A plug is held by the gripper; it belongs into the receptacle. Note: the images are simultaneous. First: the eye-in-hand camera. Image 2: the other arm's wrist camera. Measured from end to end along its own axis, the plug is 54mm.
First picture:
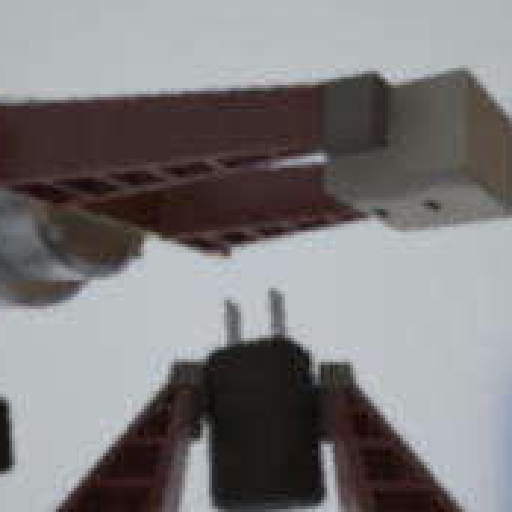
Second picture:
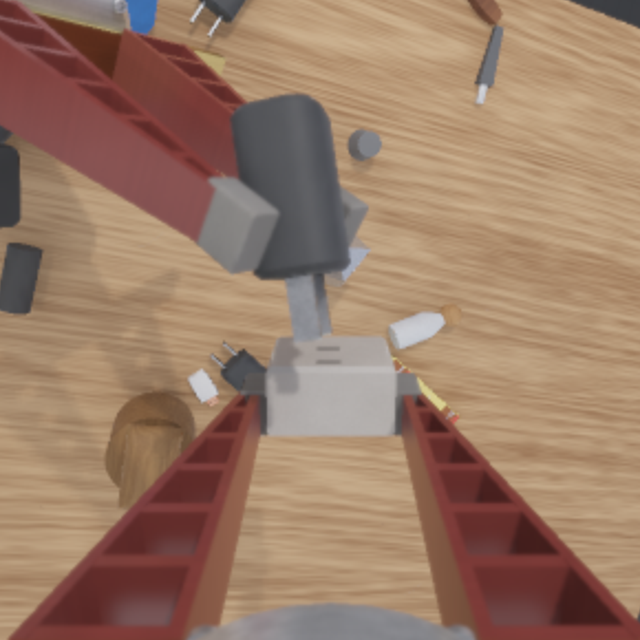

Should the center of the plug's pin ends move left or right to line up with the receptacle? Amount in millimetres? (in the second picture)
right, 3.9 mm
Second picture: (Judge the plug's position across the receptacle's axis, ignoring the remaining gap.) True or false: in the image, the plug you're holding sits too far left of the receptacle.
True
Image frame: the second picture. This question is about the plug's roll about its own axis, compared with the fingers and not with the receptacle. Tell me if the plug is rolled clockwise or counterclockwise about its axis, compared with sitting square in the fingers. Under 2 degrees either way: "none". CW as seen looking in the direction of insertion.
counterclockwise
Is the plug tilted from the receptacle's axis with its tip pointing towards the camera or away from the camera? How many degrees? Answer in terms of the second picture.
towards, 13 degrees
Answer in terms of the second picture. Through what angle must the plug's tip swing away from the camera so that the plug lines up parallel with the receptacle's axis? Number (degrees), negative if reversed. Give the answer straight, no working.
13
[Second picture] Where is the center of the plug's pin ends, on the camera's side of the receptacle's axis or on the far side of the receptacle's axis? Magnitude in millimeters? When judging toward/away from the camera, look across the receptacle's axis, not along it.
camera's side, 41.3 mm
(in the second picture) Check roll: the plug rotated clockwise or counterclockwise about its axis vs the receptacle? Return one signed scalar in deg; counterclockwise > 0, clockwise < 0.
-10
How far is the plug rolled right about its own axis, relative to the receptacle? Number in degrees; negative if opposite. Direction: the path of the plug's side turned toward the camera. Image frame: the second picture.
-10
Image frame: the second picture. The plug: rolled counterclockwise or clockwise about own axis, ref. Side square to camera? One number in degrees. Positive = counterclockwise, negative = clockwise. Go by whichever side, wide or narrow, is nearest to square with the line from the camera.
-13
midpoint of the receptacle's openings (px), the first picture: (407, 209)
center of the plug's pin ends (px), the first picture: (253, 297)
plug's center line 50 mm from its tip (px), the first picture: (267, 492)
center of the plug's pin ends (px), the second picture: (314, 338)
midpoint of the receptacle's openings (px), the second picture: (328, 355)
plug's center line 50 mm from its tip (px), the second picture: (283, 129)
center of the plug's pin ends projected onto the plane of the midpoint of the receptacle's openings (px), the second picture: (314, 409)
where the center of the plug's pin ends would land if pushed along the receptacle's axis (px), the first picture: (255, 228)
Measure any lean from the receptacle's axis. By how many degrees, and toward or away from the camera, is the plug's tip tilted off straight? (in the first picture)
14 degrees, away from the camera.
